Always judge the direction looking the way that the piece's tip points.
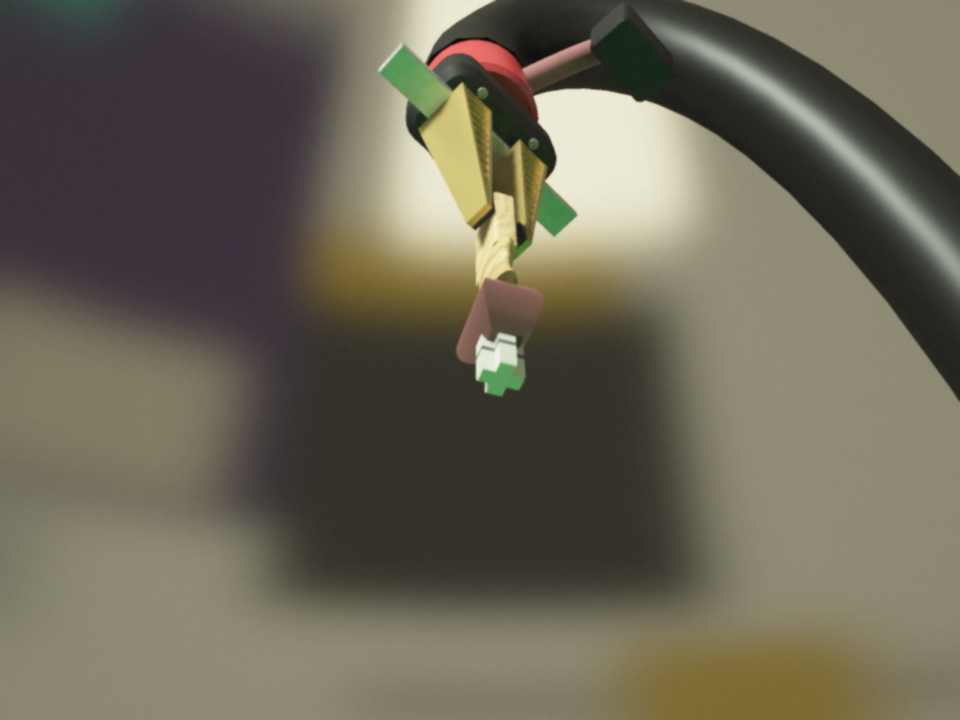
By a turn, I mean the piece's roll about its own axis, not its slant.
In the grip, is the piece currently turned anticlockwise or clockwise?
Clockwise
